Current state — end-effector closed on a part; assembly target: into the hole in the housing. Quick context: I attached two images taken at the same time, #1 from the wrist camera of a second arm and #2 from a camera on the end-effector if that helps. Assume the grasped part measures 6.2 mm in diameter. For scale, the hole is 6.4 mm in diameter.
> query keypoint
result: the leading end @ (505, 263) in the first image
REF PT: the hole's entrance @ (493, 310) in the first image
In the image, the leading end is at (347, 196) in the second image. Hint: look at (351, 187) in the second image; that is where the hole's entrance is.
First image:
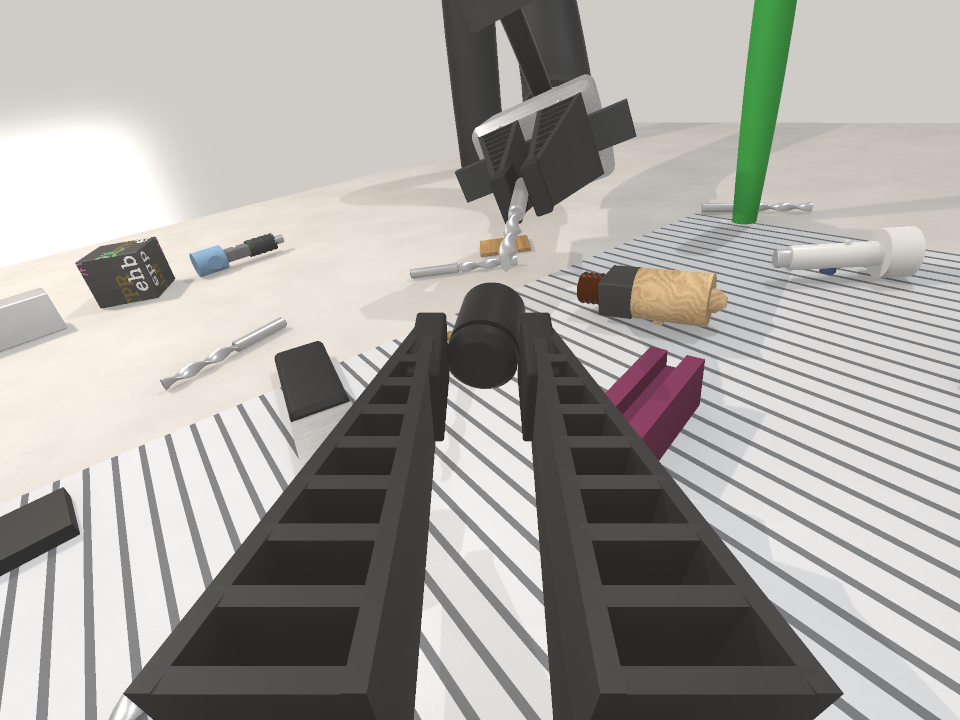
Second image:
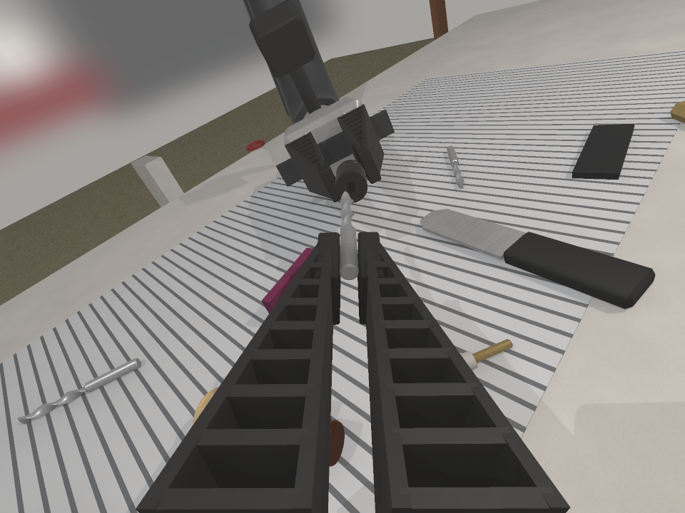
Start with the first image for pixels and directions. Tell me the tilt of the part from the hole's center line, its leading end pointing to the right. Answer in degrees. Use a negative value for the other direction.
1
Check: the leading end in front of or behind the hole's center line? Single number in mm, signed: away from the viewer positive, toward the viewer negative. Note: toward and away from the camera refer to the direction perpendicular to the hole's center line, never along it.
-4
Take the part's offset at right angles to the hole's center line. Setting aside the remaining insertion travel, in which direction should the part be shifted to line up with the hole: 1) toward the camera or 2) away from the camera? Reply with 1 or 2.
2
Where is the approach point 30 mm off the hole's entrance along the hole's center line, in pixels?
(505, 261)
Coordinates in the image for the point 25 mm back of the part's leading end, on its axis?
(513, 229)
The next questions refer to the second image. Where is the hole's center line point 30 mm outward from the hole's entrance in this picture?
(352, 209)
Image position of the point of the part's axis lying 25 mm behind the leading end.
(347, 217)
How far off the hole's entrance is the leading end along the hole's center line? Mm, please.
22 mm
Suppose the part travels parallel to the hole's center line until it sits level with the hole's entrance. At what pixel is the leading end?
(347, 182)
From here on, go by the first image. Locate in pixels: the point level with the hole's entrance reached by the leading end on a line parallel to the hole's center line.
(496, 299)
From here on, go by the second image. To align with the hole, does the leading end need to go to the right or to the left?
Right
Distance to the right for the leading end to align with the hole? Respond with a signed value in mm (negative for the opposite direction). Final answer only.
2
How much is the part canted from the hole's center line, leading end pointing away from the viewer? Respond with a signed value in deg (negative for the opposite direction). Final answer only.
1
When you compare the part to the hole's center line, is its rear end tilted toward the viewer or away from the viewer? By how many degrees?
Toward, 1 degree
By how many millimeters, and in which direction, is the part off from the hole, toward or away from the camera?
3 mm toward the camera
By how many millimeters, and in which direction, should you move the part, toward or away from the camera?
3 mm away from the camera
